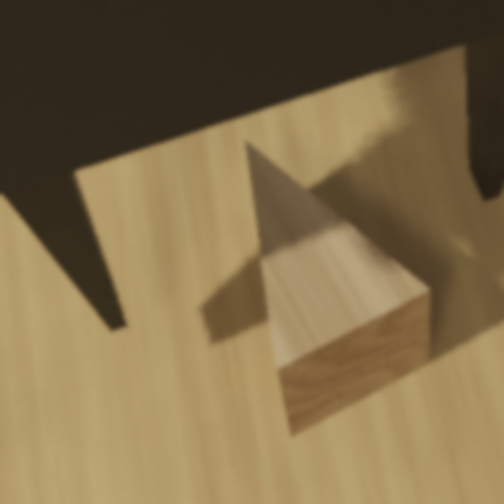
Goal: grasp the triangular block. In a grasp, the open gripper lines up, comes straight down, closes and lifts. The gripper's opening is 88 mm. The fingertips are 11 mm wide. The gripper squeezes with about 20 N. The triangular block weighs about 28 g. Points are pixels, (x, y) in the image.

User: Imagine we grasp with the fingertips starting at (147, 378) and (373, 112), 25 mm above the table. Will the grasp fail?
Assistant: No.
